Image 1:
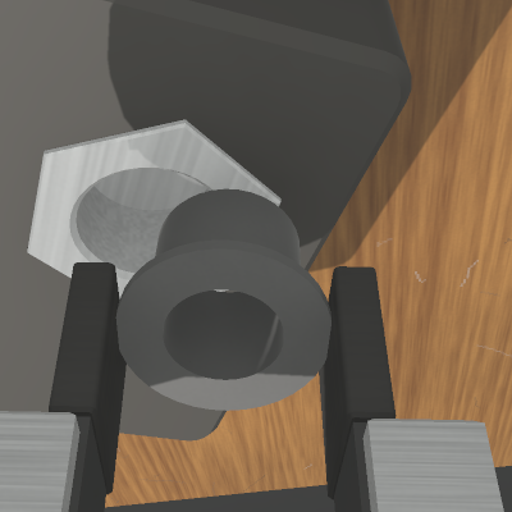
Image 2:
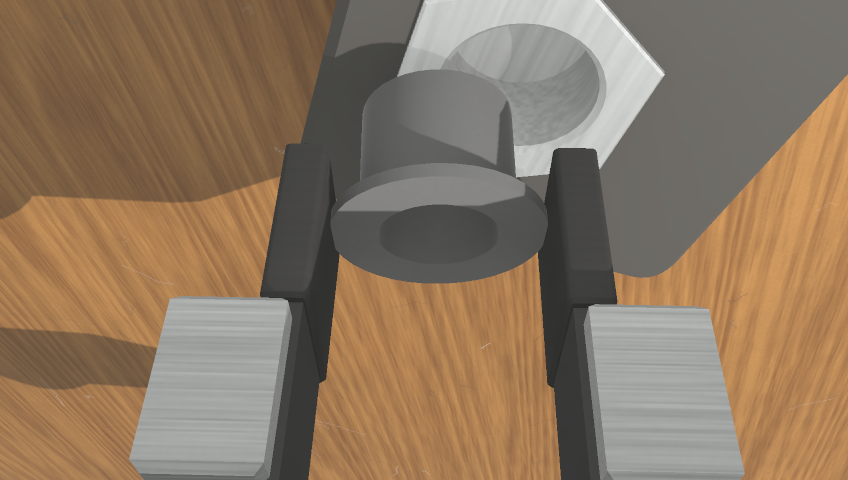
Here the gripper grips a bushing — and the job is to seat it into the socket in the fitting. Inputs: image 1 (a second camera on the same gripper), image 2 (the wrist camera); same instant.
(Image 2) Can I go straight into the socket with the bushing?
No. Tilt the bushing's back end 5° to the left and 10° toward the viewer, pivoting on its leading end. Shift the bushing 12.6 mm to the right and 0.8 mm toward the viewer. Then push it straight in.
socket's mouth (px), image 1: (150, 229)
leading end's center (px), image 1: (228, 250)
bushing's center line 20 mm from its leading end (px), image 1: (223, 334)
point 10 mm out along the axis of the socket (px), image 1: (150, 274)
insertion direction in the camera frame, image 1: [-0.04, -0.81, 0.59]
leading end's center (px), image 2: (437, 118)
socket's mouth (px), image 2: (520, 94)
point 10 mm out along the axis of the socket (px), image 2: (519, 138)
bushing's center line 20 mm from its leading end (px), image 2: (438, 232)
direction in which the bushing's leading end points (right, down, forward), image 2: [0.00, -0.88, 0.48]
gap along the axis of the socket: 5.9 mm
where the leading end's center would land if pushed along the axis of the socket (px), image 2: (439, 93)
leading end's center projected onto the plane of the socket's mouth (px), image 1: (226, 224)
